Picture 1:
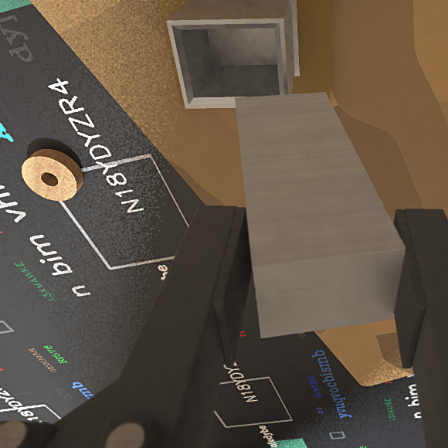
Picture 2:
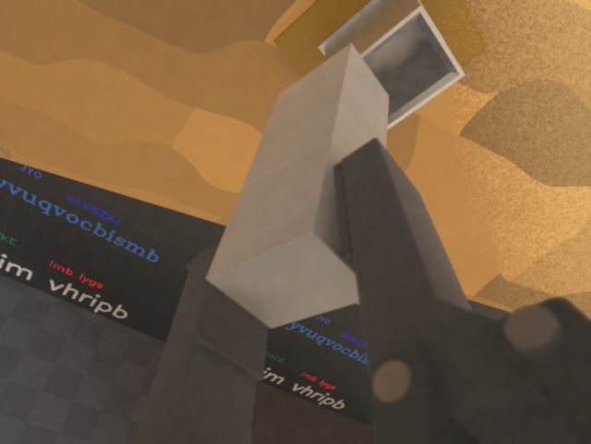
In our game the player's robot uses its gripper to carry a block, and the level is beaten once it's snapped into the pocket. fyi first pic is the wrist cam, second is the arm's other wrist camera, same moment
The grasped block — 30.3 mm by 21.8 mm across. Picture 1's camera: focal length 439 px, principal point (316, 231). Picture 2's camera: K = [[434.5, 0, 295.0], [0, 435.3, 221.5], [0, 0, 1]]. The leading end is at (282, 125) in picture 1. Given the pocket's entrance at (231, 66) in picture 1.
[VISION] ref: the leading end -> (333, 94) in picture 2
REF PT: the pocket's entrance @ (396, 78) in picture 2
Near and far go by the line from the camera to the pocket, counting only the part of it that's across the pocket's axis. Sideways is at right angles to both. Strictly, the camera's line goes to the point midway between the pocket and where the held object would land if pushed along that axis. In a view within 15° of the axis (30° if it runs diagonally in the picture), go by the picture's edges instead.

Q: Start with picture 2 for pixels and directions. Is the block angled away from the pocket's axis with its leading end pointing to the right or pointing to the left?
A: Right
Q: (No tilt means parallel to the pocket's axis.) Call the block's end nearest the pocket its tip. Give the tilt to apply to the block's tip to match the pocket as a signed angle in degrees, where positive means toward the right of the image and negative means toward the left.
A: -11°
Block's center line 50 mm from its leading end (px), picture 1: (305, 208)
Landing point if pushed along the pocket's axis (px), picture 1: (285, 107)
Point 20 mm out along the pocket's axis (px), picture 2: (406, 100)
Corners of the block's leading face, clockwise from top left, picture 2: (279, 93), (351, 42), (389, 95), (317, 137)
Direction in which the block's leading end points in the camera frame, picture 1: [-0.18, -0.63, 0.76]
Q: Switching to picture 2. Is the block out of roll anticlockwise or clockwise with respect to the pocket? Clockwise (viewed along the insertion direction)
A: Clockwise
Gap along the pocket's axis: 15.1 mm
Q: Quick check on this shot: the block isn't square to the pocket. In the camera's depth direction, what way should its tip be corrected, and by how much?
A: Away from the camera, 3°
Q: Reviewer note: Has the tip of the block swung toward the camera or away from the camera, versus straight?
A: The tip has swung 3° toward the camera.
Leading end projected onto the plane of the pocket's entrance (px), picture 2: (330, 78)
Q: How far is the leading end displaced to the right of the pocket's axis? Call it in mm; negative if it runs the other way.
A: -22.4
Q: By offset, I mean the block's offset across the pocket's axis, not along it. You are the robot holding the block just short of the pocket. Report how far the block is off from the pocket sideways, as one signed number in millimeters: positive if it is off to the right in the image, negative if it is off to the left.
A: -22.4 mm
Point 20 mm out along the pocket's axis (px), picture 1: (220, 87)
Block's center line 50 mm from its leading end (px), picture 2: (310, 191)
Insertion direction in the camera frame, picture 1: [0.02, -0.63, 0.78]
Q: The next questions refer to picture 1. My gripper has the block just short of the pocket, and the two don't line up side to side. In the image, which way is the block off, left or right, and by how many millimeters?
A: Right, 22.8 mm
